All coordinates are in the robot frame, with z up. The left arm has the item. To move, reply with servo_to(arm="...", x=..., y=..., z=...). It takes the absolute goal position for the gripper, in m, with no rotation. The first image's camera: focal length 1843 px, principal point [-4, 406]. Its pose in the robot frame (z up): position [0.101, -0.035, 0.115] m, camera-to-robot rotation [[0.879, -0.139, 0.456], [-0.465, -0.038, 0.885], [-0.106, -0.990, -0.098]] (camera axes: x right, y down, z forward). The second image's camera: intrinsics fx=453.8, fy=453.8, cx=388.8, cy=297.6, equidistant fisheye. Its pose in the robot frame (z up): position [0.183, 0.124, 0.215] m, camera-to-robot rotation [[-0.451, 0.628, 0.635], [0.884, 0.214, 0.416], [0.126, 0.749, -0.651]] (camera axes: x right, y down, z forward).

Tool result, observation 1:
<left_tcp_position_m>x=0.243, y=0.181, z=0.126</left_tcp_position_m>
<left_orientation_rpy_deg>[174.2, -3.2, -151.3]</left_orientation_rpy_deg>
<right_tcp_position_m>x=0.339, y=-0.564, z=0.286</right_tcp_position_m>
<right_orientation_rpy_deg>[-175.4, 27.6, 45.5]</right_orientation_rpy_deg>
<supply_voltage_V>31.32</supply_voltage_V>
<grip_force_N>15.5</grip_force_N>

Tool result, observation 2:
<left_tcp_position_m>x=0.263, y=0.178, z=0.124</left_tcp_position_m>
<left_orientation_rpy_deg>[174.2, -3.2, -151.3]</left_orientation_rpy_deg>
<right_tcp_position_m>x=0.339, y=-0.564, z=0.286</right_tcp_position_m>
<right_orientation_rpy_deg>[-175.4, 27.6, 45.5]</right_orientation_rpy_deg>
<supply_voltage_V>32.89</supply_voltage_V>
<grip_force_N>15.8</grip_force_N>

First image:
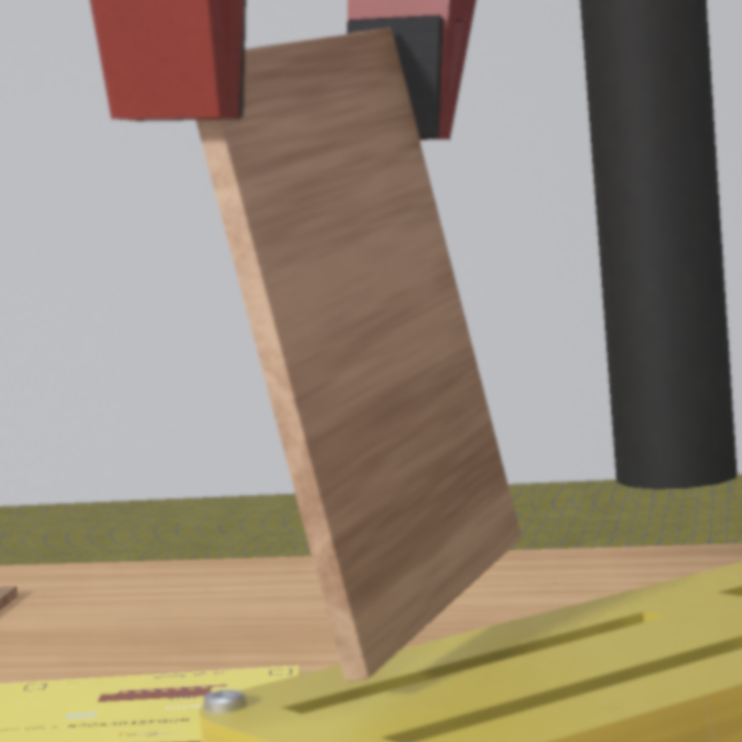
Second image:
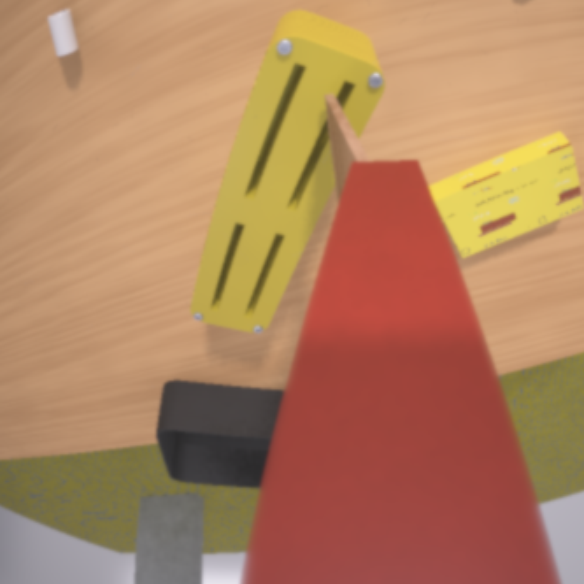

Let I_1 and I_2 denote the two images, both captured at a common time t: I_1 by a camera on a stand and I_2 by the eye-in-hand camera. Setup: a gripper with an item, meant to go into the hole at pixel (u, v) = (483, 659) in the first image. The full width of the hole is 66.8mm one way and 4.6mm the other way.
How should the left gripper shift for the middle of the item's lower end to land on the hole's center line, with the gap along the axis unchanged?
servo_to(arm="left", x=0.261, y=0.169, z=0.124)
